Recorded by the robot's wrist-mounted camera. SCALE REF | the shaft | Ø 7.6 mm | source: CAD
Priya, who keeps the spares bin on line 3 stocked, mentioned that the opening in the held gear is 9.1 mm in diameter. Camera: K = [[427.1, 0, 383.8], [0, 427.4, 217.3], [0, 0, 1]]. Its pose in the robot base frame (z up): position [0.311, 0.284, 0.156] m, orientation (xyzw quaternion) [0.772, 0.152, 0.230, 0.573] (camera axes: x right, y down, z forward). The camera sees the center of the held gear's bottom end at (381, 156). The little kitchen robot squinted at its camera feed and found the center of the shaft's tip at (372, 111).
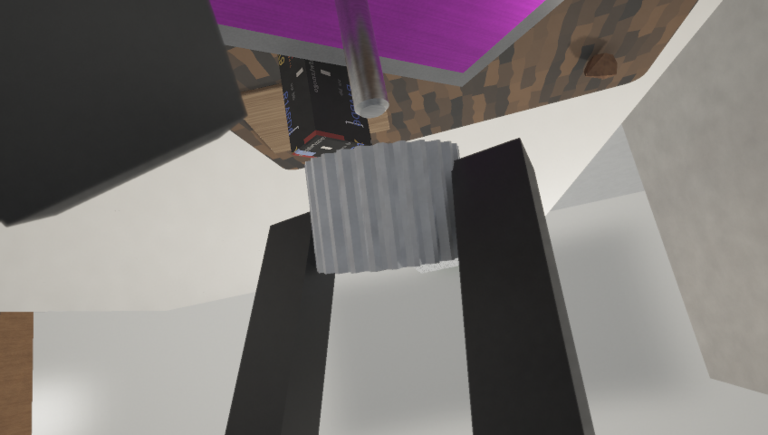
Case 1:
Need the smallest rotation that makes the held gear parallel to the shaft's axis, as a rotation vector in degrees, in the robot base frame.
[-13, -4, 0]
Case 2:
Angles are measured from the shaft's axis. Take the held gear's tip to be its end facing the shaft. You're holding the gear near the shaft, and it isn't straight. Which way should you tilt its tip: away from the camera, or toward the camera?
away
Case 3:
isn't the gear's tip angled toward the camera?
yes
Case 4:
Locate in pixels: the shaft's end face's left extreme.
(359, 114)
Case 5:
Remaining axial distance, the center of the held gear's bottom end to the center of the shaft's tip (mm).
11.1 mm
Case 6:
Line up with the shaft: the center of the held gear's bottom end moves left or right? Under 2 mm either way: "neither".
neither
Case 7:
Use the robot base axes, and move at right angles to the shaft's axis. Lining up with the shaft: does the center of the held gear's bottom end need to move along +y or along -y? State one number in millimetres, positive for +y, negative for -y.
-0.8
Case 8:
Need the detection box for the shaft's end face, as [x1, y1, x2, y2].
[359, 104, 385, 118]
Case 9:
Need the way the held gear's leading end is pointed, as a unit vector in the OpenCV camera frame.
[-0.12, -0.99, 0.01]
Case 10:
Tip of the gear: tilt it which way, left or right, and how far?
4° to the left
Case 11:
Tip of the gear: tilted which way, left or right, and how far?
4° to the right
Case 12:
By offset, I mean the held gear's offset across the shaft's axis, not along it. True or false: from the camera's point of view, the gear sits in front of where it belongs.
True
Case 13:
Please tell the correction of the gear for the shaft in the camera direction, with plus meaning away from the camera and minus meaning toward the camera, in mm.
+1.0 mm
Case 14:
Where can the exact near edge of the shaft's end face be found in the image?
(371, 105)
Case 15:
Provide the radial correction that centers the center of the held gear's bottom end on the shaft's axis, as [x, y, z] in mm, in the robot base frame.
[0.6, -0.8, 0.0]
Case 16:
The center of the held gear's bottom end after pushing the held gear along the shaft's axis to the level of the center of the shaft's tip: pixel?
(372, 109)
